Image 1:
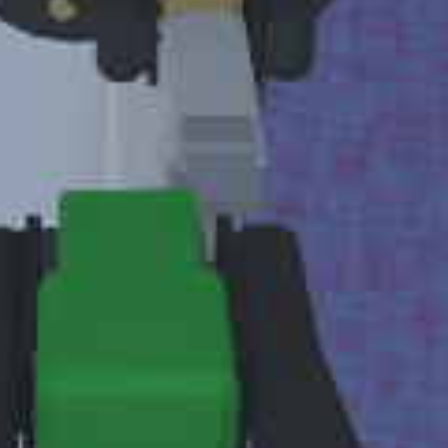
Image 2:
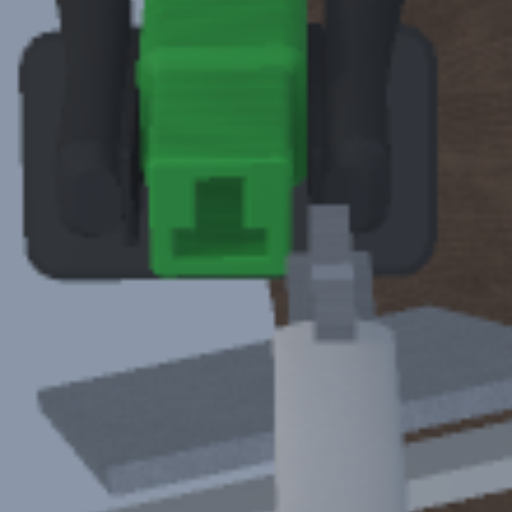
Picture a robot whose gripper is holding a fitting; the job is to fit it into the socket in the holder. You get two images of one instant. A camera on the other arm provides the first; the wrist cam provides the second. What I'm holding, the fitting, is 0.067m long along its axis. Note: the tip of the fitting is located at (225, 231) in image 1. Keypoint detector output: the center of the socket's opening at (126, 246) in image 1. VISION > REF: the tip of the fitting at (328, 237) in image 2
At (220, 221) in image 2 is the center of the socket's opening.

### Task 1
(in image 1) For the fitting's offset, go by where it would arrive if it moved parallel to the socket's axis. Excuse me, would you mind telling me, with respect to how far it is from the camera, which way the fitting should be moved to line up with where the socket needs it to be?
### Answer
Nearer the camera
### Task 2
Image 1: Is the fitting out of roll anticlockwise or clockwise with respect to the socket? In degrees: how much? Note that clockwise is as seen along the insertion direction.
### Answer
0°
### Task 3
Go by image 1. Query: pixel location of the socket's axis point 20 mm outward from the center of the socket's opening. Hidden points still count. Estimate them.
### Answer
(121, 142)
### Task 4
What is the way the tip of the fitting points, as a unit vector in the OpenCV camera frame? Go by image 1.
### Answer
[-0.03, 0.51, -0.86]
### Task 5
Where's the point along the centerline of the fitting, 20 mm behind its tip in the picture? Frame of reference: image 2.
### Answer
(336, 387)
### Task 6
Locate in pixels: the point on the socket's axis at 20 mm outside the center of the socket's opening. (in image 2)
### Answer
(215, 367)
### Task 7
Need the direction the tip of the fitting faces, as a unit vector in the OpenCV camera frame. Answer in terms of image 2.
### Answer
[0.02, -0.67, 0.74]
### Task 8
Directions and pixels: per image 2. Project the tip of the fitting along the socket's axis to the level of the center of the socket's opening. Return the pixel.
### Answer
(328, 216)
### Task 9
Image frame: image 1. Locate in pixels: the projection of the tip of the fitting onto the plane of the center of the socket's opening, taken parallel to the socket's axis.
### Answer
(227, 248)
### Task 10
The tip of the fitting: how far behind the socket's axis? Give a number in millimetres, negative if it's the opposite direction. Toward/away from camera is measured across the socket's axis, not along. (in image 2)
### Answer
-0.4
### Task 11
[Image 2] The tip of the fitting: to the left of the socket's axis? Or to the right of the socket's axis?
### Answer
right
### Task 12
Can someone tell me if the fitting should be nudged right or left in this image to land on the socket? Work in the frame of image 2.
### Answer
It should be nudged left.
